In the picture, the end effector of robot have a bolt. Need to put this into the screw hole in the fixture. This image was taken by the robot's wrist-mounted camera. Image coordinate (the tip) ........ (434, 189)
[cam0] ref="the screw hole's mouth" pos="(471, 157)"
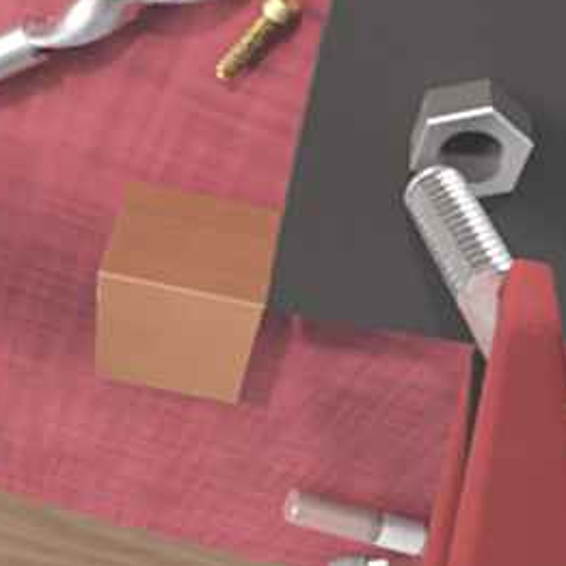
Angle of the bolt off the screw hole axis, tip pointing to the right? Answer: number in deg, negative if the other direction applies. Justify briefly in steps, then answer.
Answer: Tip at (434, 189)
20 mm back along its center line: (474, 261)
If it were straight, that would be at (434, 265)
The difference has a component of 40.0 px to the right
At about 5.82 px/mm, that's 40.0 / 5.82 = 6.9 mm
Its tail end leans asin(6.9 / 20) = 20° that way, so its tip points to the left
=> -20

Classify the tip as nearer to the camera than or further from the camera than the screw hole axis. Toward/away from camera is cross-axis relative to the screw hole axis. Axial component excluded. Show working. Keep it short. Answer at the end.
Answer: Tip at (434, 189), screw hole at (471, 157)
Gap along the axis ≈ 2.0 mm
Pushed straight in, it lands at (434, 182)
Its miss has a component of 23.3 px further from the camera
Scale that way ≈ 4.08 px/mm
Offset = 23.3 / 4.08 = 5.7 mm
=> further

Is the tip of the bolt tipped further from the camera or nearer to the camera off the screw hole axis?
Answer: nearer

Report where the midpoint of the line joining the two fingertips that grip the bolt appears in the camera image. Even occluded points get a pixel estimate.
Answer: (504, 322)

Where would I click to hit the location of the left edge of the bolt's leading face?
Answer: (405, 197)

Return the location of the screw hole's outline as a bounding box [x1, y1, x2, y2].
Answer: [436, 130, 506, 183]

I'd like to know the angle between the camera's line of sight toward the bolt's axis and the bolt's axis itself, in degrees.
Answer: 46

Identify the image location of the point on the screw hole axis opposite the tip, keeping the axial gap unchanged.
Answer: (471, 164)
